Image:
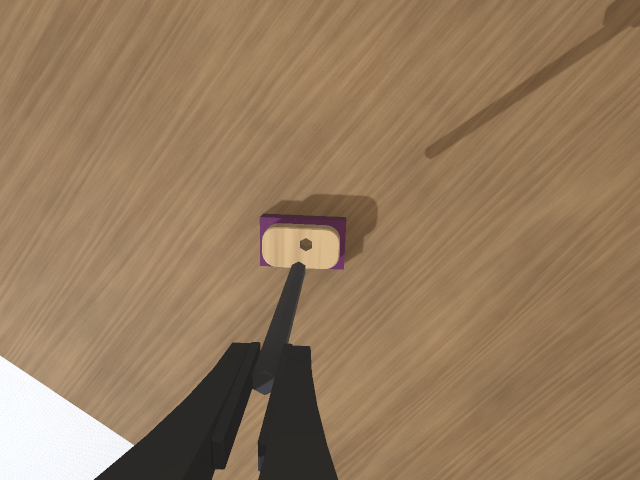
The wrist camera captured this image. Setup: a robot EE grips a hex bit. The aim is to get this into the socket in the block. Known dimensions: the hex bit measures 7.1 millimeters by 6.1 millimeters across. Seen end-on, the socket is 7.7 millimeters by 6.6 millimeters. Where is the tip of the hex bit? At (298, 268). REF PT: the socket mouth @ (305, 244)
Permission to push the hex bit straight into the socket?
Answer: Yes. It's lined up and straight, so push it straight in.
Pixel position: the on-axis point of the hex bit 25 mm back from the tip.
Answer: (292, 289)
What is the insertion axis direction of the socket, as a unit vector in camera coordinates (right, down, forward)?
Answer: [0.03, -0.27, 0.96]
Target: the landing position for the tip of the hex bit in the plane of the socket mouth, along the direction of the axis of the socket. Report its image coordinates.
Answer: (305, 244)
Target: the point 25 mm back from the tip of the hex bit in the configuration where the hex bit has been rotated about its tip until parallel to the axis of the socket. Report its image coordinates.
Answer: (292, 289)
